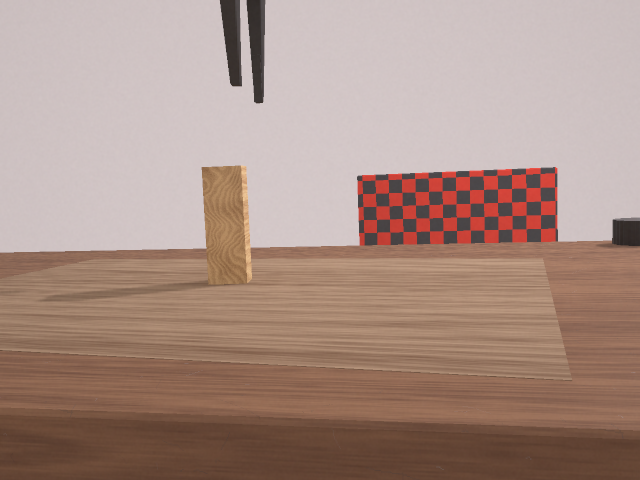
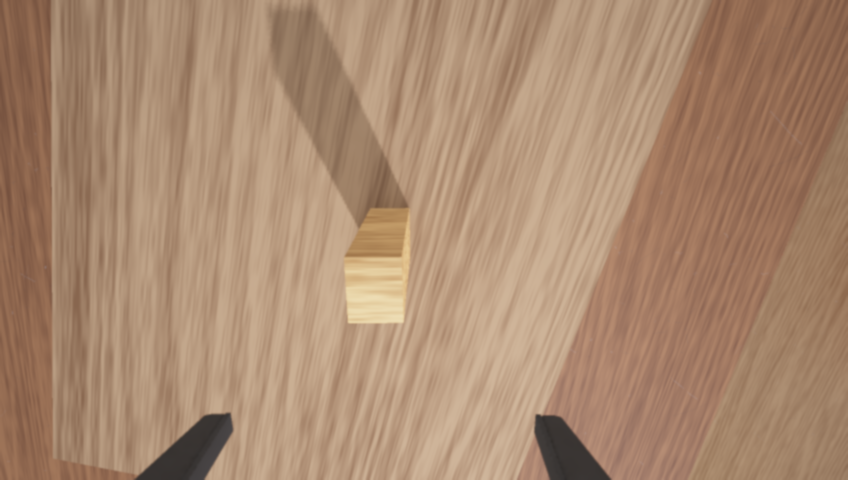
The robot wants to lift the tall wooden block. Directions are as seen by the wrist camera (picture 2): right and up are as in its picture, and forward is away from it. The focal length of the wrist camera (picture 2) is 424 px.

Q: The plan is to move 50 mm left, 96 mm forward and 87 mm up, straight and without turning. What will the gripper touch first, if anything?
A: Nothing

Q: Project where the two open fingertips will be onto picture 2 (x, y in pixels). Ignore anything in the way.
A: (220, 184) and (395, 184)
